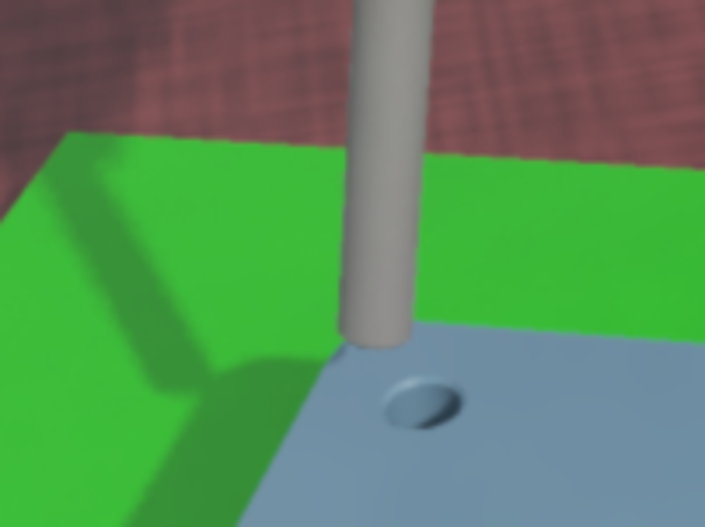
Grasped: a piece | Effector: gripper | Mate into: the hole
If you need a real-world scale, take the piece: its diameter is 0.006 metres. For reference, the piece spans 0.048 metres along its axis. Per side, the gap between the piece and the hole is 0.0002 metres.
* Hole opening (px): [422, 402]
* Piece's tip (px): [374, 335]
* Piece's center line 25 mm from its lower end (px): [391, 33]
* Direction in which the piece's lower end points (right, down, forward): [-0.09, 0.87, 0.49]
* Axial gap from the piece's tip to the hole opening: 9.5 mm
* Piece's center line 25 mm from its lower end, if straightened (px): [321, 62]
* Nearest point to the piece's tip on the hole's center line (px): [405, 309]
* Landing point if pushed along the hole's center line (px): [392, 429]

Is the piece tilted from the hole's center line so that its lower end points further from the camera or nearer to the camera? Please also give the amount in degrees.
Nearer, 10°

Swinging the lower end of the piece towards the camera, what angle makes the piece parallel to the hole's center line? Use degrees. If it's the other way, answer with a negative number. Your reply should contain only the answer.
-10

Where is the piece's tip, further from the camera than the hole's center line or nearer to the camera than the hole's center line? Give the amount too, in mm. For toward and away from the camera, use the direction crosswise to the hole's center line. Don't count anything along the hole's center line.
Nearer, 2.8 mm

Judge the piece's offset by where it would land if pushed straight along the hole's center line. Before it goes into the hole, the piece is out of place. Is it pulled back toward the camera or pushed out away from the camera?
Pulled back

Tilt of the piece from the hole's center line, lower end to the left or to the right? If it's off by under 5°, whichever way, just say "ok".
Left

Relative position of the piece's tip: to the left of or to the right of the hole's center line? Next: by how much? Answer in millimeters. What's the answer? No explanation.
Left, 2.9 mm
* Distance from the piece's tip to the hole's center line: 4.0 mm
